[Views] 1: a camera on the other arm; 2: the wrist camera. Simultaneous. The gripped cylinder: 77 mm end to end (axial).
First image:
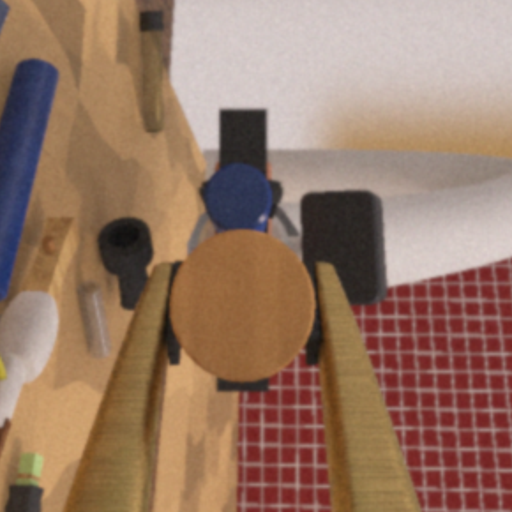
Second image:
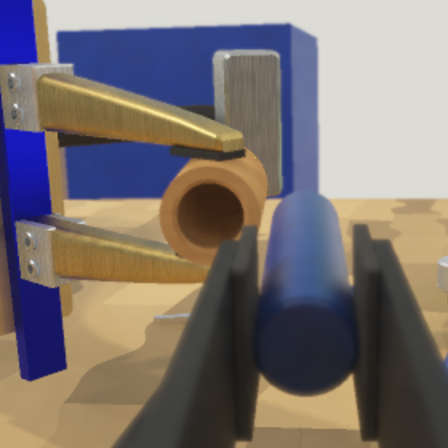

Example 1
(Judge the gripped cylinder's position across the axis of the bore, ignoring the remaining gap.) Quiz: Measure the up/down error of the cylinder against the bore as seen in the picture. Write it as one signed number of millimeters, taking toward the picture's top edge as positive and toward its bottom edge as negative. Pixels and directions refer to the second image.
-0.9 mm
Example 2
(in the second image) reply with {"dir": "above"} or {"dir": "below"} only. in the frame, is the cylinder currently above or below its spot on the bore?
{"dir": "below"}
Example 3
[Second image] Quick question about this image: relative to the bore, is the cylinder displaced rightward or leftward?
It's displaced rightward.
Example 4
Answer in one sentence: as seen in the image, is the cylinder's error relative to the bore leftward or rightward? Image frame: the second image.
Its error is rightward.
